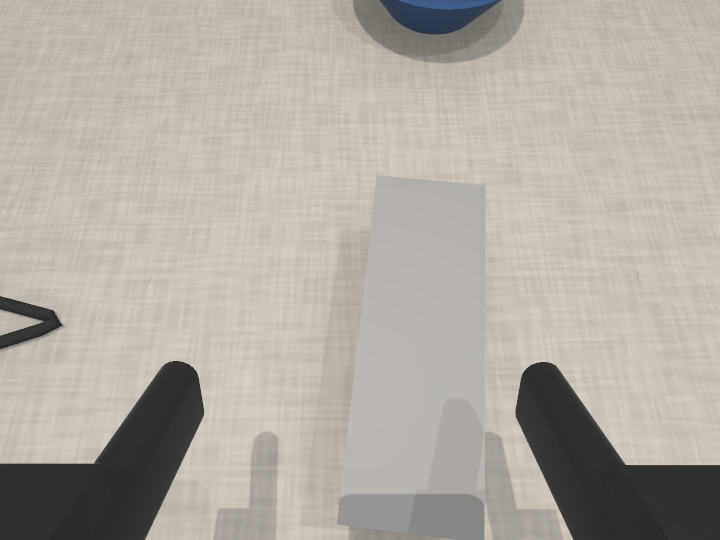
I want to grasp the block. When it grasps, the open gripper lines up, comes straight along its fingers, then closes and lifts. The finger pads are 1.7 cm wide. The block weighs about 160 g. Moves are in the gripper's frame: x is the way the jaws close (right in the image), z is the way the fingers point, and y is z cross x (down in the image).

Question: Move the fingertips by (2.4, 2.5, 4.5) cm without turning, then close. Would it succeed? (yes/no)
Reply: yes
